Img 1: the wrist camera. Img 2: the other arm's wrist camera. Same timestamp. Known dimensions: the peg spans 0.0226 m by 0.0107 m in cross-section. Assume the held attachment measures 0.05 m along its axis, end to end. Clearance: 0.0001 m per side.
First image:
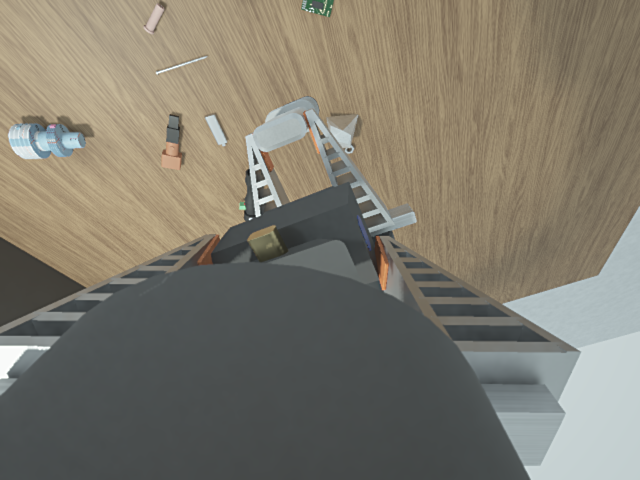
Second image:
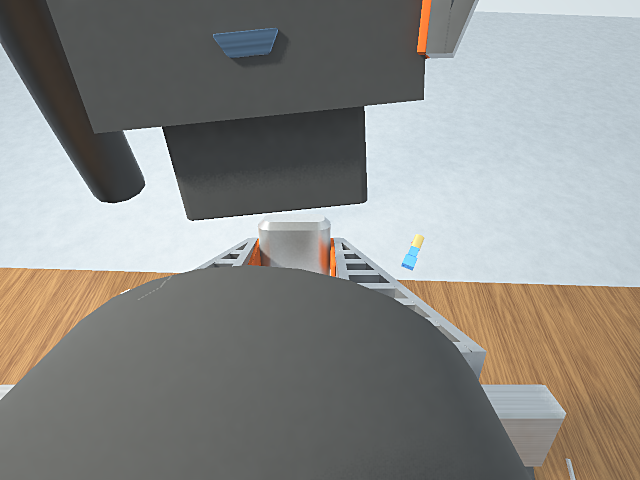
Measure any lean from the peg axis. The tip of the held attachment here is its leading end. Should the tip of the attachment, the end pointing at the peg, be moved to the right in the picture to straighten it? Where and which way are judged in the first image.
No
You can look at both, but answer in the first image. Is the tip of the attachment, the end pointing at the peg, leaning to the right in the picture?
Yes
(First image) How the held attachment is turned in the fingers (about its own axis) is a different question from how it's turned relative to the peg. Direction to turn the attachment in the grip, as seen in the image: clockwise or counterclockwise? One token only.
clockwise
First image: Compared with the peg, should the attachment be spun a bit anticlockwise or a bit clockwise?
clockwise
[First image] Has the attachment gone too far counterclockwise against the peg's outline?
Yes
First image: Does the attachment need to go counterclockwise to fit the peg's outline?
No
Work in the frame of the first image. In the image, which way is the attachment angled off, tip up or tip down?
Tip up
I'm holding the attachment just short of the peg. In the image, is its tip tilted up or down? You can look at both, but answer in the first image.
Up
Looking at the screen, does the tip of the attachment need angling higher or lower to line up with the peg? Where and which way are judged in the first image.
Lower
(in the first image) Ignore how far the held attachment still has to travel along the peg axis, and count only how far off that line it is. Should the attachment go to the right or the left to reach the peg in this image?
The left
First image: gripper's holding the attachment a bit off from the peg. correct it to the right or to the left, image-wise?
to the left
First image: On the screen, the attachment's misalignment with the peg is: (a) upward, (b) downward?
(b) downward
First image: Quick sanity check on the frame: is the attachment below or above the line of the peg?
Below
